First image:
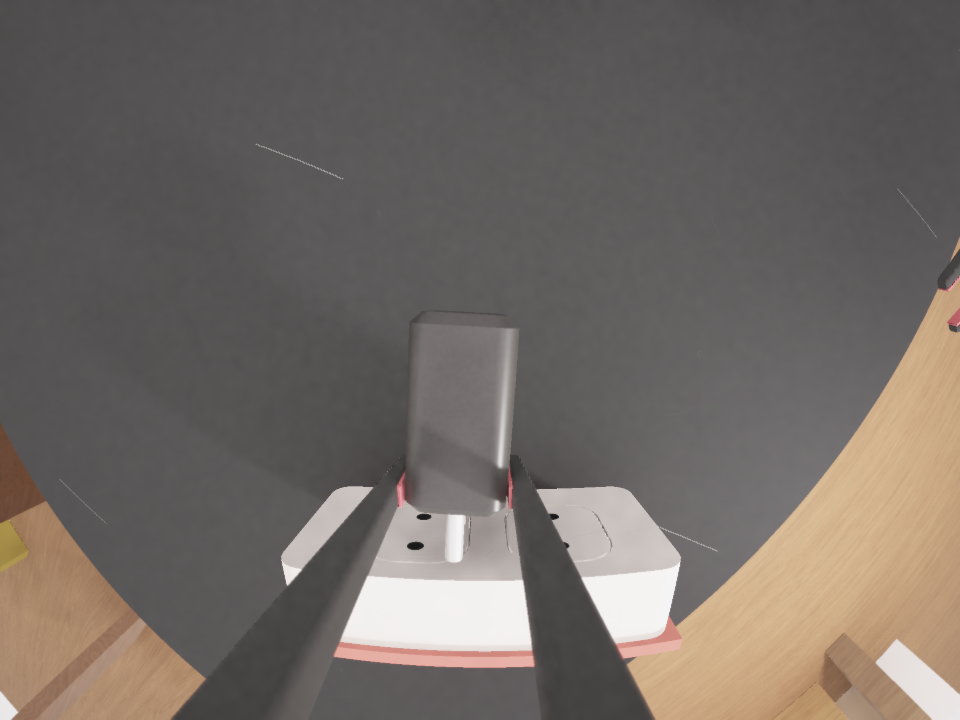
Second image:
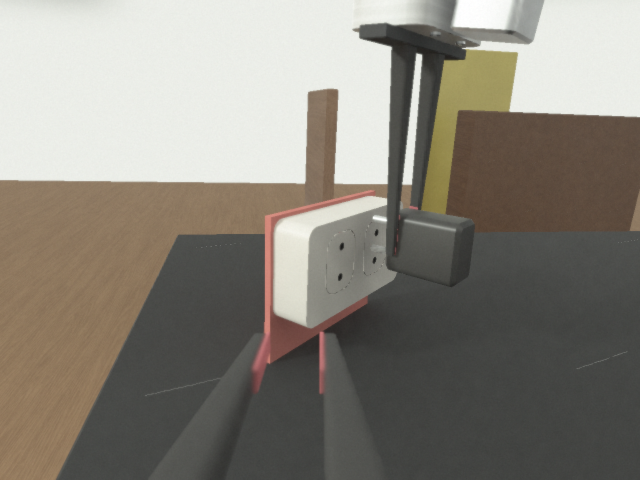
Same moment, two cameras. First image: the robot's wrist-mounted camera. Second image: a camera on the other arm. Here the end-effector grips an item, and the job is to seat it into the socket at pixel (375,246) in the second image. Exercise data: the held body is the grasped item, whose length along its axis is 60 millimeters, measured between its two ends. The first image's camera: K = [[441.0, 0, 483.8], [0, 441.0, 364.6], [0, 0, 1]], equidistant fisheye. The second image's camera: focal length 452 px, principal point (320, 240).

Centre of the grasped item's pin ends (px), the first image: (455, 540)
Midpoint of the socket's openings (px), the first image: (420, 530)
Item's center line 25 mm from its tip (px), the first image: (459, 454)
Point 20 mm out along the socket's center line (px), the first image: (416, 468)
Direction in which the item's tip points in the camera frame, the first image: [-0.06, 0.99, 0.13]
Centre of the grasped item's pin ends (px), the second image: (373, 233)
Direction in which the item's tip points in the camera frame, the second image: [-0.77, -0.20, 0.61]
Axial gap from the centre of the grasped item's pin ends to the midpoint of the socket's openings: 3.8 mm
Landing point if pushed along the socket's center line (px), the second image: (367, 231)
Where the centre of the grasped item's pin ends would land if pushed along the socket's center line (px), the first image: (456, 552)

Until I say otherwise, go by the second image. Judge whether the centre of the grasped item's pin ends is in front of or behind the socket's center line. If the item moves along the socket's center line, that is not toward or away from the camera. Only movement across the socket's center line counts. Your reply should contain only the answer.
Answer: In front

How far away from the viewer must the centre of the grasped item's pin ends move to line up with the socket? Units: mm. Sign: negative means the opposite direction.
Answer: 15.0

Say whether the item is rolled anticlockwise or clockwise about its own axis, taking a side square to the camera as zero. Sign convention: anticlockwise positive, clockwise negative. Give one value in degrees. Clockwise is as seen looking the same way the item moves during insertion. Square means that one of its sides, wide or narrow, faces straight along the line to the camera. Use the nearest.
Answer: 18

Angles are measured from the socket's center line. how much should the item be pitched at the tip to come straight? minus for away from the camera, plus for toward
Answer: +4°

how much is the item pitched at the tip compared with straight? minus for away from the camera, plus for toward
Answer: -4°

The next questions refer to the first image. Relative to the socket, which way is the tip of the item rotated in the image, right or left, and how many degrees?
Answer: Left, 3 degrees

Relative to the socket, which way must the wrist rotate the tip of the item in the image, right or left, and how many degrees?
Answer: Right, 3 degrees
